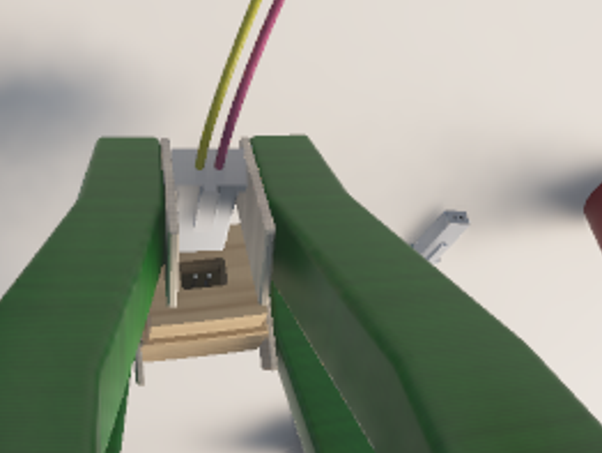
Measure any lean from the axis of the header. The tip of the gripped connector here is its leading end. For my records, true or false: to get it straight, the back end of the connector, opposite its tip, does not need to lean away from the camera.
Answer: True
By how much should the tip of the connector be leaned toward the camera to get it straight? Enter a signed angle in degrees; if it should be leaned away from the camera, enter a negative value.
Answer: -5°
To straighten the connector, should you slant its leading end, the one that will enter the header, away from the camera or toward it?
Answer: away
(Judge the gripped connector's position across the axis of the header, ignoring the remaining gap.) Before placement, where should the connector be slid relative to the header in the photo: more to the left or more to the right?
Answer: It should be slid more to the right.
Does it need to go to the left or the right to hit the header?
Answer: right
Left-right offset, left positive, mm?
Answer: 2.9 mm
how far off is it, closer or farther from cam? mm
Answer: closer, 5.0 mm
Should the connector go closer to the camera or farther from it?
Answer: Farther
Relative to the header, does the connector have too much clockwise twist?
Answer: Yes.
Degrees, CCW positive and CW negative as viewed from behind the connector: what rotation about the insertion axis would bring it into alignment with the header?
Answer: 6°
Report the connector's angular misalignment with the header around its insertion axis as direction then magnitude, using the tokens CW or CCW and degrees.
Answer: CW 6
